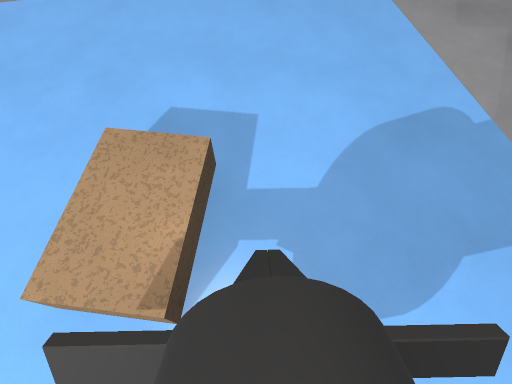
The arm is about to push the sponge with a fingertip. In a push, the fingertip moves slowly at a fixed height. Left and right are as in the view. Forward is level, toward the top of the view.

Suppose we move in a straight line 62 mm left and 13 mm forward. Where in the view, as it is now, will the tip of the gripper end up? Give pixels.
(141, 232)

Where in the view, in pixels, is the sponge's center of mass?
(139, 217)

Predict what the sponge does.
It slides, and turns clockwise by about 25° (seen from above).

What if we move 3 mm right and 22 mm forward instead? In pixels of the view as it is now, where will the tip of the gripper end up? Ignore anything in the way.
(272, 215)

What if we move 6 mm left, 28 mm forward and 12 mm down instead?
(255, 215)
